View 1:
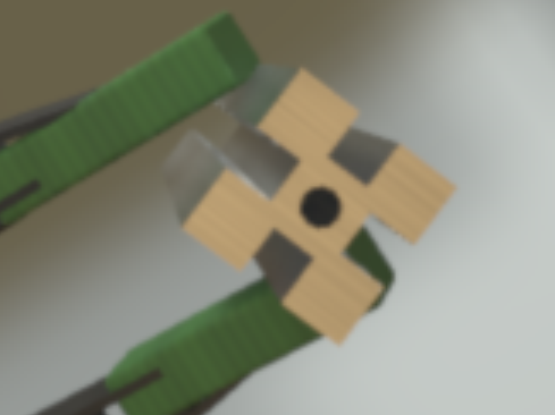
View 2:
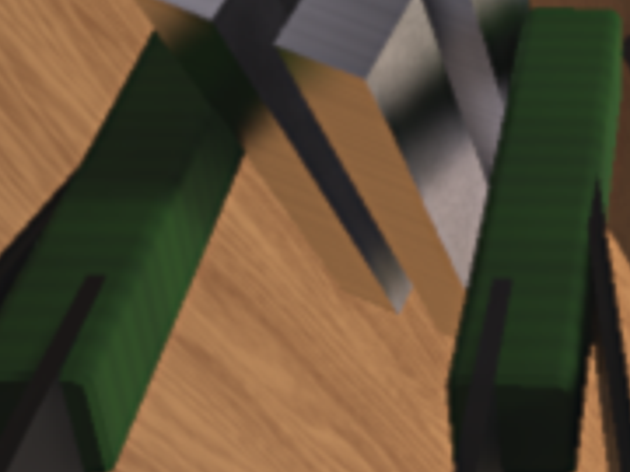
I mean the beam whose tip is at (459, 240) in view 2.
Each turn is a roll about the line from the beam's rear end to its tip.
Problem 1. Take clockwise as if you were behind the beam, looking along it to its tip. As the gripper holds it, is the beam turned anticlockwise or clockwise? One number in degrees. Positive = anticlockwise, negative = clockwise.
-20

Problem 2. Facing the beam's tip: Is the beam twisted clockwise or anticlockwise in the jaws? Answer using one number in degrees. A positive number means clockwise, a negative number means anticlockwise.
-20

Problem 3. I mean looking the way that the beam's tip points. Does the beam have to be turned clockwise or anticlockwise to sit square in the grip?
Anticlockwise

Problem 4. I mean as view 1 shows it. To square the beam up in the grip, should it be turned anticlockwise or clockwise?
Clockwise
